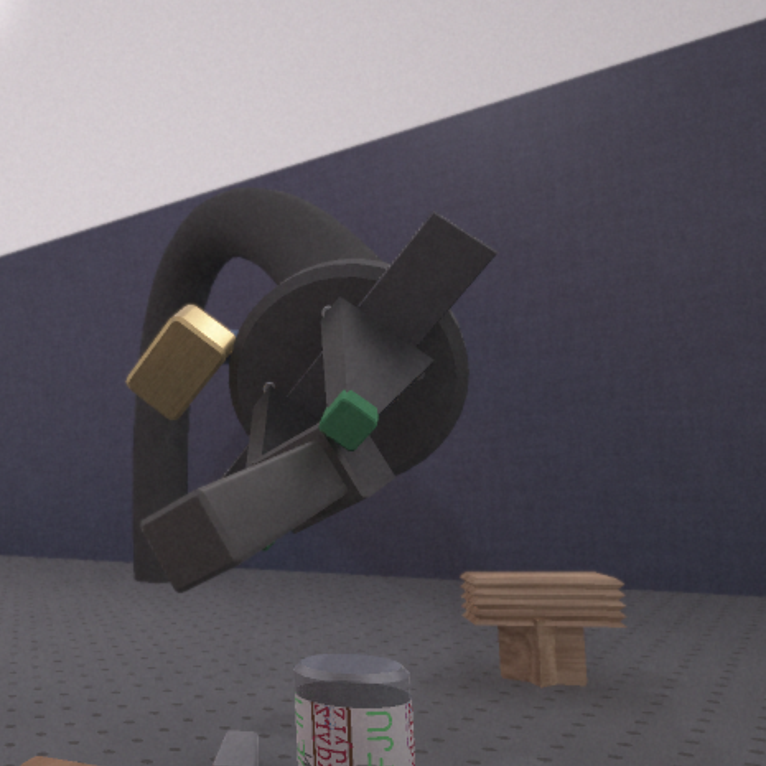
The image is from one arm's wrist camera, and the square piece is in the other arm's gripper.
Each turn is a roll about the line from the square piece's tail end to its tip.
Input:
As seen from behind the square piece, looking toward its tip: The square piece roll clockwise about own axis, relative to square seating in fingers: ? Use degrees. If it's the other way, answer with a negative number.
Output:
-20
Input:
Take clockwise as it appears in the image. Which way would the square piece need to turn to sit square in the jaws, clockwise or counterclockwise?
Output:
counterclockwise
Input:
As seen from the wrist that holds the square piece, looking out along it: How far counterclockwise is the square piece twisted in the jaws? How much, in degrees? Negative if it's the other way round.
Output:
+20
